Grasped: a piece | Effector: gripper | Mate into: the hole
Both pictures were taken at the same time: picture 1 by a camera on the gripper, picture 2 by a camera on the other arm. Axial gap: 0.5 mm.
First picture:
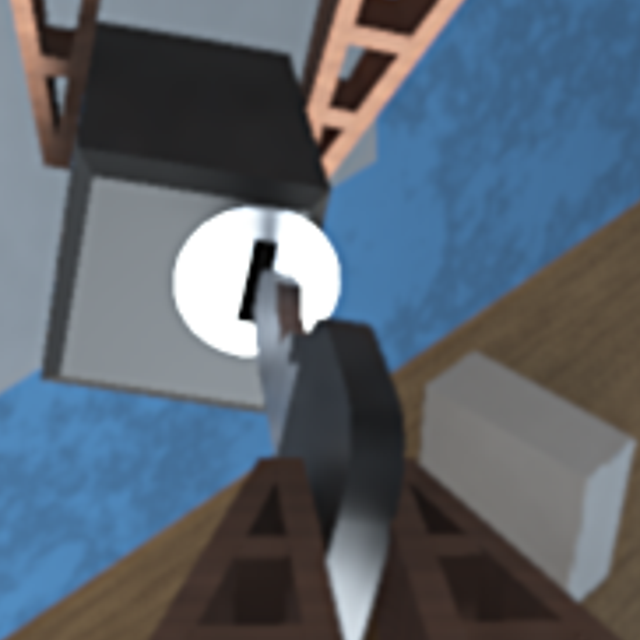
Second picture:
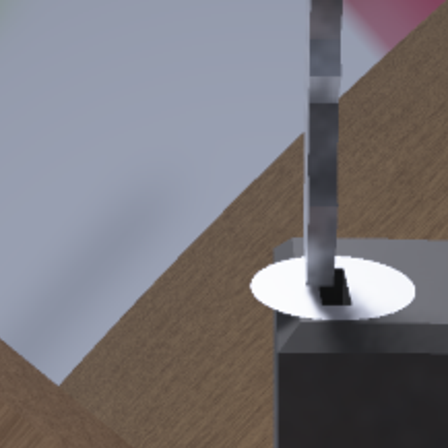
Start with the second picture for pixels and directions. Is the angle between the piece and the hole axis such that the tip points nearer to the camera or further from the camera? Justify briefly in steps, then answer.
If it were straight, the piece would be seen about 67° from end-on
It's seen about 64° from end-on
Its back end leans 67 - 64 = 3° nearer to the camera, so its tip points further from the camera
So: further

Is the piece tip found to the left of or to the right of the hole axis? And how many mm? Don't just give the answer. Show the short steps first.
Tip at (318, 280), hole at (333, 285)
Gap along the axis ≈ 0.5 mm
Pushed straight in, it lands at (318, 286)
Its miss has a component of 14.9 px to the left
Scale that way ≈ 11.82 px/mm
Offset = 14.9 / 11.82 = 1.3 mm
So: left, 1.3 mm

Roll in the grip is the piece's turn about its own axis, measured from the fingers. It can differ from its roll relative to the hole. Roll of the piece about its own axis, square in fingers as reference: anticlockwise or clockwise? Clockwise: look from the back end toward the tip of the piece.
clockwise

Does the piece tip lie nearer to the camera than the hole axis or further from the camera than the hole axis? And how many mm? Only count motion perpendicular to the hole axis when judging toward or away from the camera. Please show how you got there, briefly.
The second picture: tip at (318, 280), hole at (333, 285)
The first picture: tip at (271, 287), hole at (257, 282)
Let g be the gap along the axis, d the offset away from the second picture's camera, and s the offset to the right in the second picture
s ≈ -1.3 mm
In the second picture it looks 0.4 mm out along the axis: 0.92 g + 0.39 d = 0.4
In the first picture it looks 0.6 mm out along the axis: 0.43 g + 0.83 d - 0.37 s = 0.6
Solving: g = 0.5 mm, d = -0.1 mm
So: nearer, 0.1 mm

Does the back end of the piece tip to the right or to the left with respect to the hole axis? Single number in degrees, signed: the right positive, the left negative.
0
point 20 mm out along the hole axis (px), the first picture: (273, 395)
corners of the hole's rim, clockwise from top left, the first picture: (252, 237), (280, 242), (261, 326), (233, 321)
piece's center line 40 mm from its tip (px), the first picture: (328, 530)
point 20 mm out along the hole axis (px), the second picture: (340, 51)
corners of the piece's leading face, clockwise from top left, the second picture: (304, 274), (330, 274), (332, 286), (305, 286)
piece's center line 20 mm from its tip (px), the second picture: (322, 45)
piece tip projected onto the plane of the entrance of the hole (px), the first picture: (271, 284)
